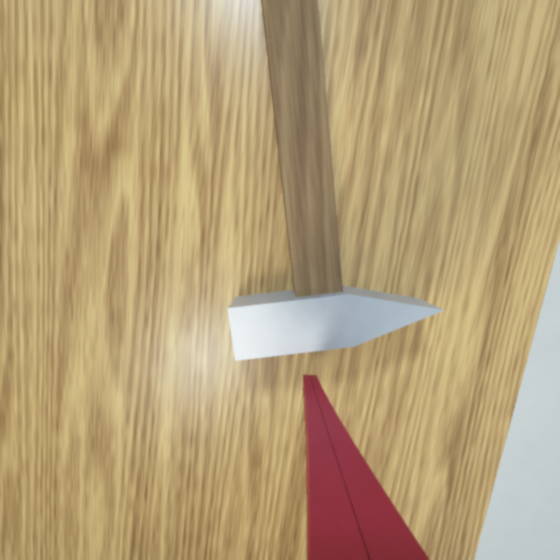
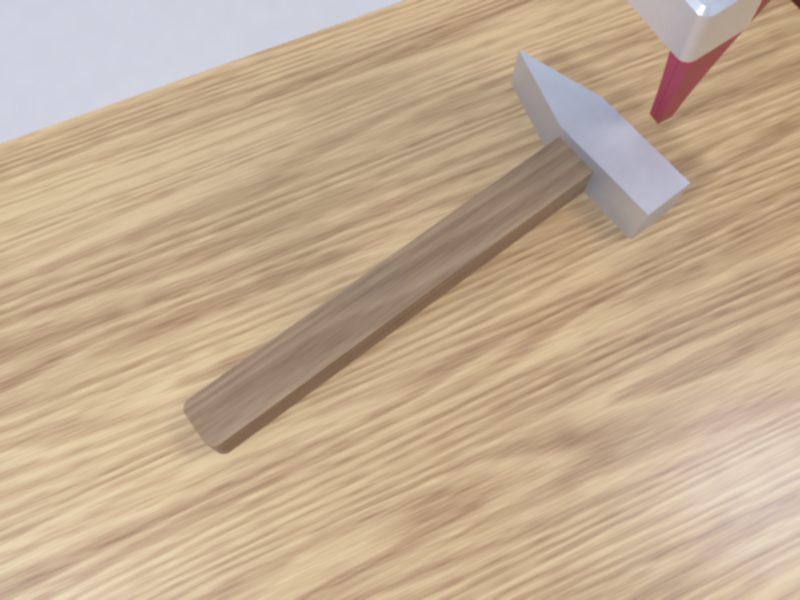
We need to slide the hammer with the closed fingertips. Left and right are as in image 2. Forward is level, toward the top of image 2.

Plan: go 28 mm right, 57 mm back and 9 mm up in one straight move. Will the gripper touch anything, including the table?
No
